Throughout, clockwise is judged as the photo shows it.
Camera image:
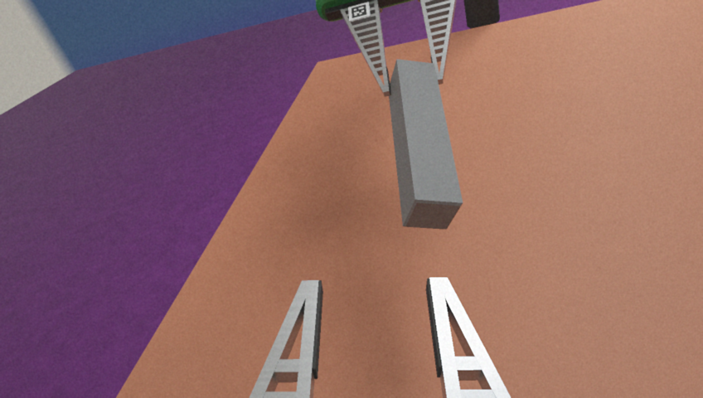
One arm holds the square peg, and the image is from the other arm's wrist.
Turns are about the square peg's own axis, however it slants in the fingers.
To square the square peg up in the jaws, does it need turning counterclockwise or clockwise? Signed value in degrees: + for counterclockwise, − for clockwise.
+24.4
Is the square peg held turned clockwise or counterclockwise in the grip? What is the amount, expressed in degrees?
24.4° clockwise
